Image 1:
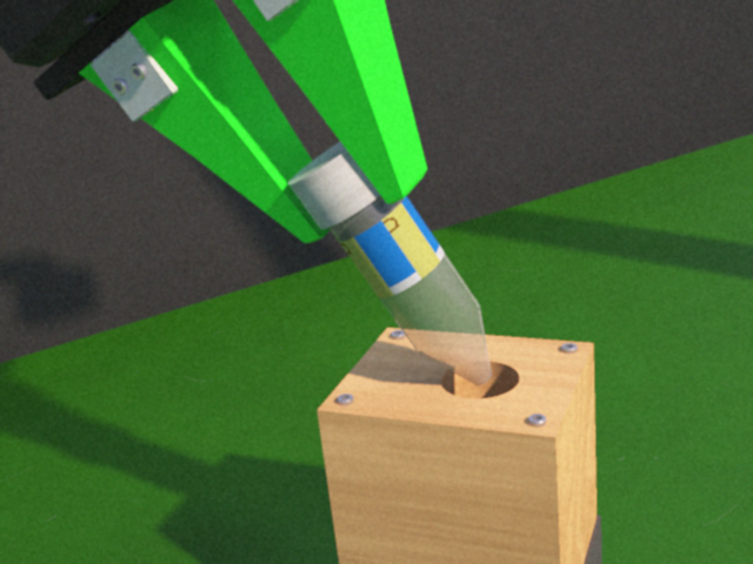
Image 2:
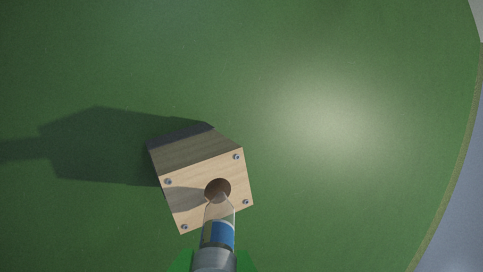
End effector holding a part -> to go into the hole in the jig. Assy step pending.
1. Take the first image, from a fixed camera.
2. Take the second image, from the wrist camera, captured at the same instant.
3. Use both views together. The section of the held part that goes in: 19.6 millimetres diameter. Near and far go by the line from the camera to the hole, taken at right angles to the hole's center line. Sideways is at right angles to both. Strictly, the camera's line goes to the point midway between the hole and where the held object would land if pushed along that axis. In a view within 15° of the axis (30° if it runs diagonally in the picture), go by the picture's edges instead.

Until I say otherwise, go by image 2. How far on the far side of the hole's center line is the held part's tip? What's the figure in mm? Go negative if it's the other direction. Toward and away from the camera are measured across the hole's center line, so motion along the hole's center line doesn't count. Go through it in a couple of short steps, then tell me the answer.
Image 2: tip at [221, 193], hole at [217, 191]
Image 1: tip at [483, 379], hole at [479, 379]
Let g be the gap along the axis, d the offset away from image 2's camera, and s the offset to the right in image 2
s ≈ 0.7 mm
In image 2 it looks 3.1 mm out along the axis: 0.55 g + 0.83 d = 3.1
In image 1 it looks -0.2 mm out along the axis: 0.88 g - 0.47 d + 0.03 s = -0.2
Solving: g = 1.3 mm, d = 2.9 mm
So: 2.9

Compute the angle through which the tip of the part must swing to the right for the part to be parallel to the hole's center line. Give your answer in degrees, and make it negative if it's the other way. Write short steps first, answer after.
Tip at [221, 193]
50 mm back along its center line: [216, 250]
If it were straight, that would be at [255, 232]
The difference has a component of 41.9 px to the left
At about 1.79 px/mm, that's 41.9 / 1.79 = 23.4 mm
Its rear end leans asin(23.4 / 50) = 28° that way, so its tip points to the right
So: -28
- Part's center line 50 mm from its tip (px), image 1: [374, 222]
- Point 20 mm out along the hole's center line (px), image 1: [475, 308]
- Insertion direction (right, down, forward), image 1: [0.10, 0.92, 0.37]
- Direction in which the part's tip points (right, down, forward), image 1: [0.56, 0.79, 0.25]
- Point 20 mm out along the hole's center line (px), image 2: [229, 204]
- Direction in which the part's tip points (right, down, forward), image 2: [0.00, -0.45, 0.89]
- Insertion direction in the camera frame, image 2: [-0.44, -0.24, 0.87]
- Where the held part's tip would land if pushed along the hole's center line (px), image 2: [220, 193]
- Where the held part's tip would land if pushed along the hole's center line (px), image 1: [483, 384]

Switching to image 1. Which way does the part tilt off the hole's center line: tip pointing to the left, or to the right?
Right

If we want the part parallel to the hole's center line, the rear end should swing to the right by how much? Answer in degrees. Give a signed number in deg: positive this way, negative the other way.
28
